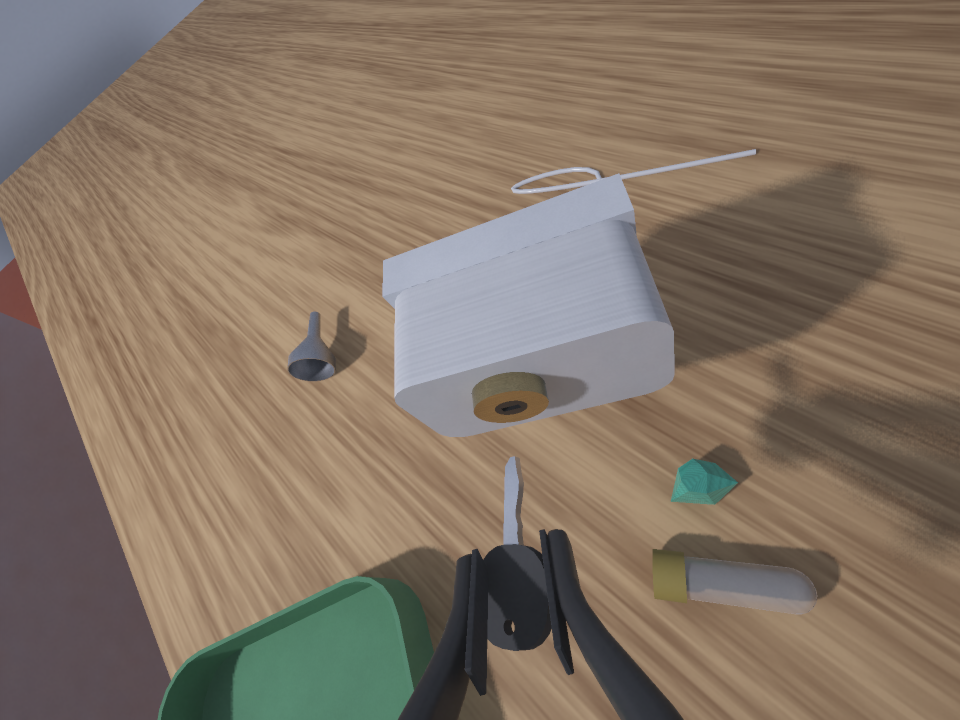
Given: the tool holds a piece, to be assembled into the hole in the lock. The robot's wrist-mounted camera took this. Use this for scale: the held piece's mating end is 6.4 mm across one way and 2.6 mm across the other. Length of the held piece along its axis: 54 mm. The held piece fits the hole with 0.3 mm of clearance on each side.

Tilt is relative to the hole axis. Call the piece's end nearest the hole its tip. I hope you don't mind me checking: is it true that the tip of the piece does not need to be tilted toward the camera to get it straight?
Yes
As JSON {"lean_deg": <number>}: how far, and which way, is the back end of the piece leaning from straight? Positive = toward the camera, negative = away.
{"lean_deg": -3}
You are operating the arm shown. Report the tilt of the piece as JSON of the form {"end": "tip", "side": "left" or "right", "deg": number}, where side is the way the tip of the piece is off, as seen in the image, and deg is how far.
{"end": "tip", "side": "right", "deg": 9}
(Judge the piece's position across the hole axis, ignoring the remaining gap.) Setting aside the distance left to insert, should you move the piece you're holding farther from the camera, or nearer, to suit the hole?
Farther
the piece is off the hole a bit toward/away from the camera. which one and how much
toward, 7 mm
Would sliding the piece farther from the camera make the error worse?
No
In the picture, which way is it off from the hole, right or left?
left
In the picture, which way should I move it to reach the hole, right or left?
right
